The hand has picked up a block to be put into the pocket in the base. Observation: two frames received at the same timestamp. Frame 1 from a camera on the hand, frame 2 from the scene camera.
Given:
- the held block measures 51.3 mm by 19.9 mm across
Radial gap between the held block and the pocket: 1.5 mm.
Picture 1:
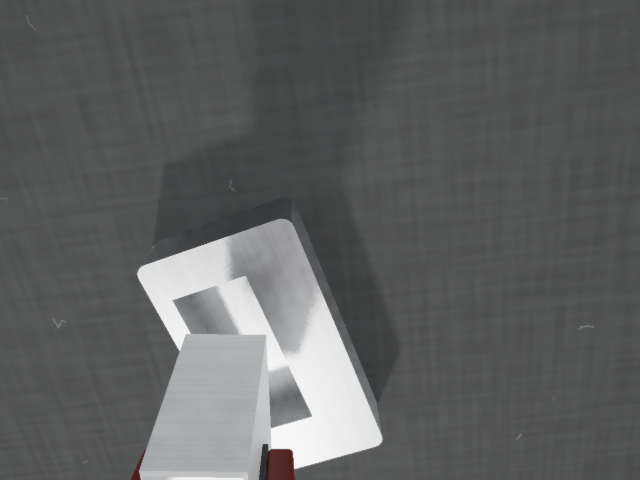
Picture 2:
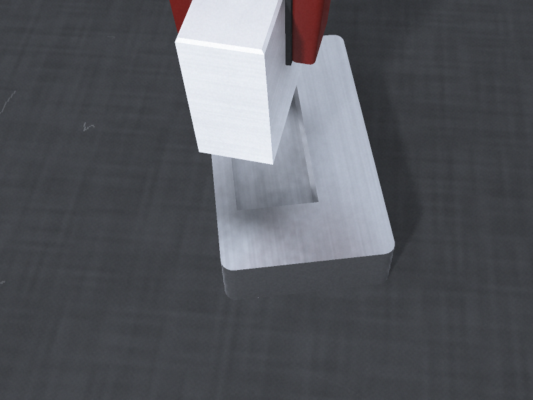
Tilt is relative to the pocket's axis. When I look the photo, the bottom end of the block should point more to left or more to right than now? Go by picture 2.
left
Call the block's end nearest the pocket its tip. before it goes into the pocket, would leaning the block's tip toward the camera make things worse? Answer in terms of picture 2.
no
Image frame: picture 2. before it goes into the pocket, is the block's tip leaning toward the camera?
no
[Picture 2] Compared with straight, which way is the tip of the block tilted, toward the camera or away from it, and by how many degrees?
Away from the camera, 3°
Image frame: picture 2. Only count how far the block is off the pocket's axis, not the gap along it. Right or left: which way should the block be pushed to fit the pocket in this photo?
It should be pushed to the right.
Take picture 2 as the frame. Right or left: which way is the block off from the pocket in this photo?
It's off to the left.
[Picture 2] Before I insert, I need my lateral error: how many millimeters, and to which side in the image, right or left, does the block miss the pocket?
1 mm, left
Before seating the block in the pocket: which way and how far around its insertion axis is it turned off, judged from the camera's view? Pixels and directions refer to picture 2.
clockwise 20°
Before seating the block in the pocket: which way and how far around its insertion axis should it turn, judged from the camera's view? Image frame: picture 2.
counterclockwise 20°
